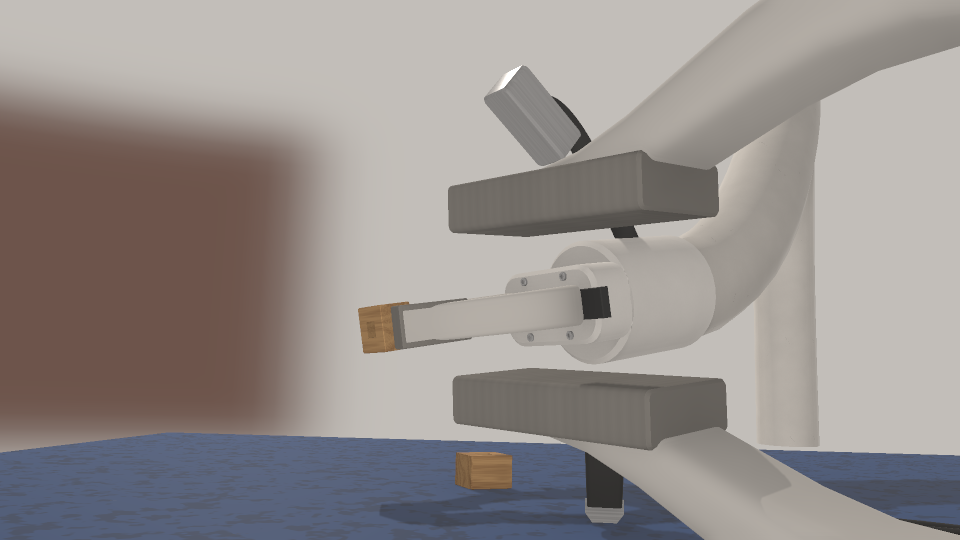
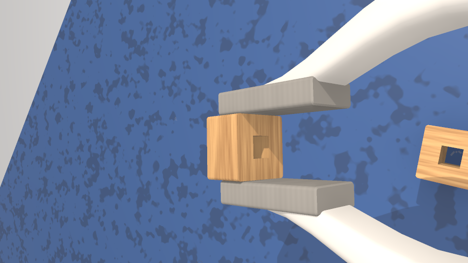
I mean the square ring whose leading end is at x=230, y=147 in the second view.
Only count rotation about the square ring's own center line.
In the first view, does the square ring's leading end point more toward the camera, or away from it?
toward
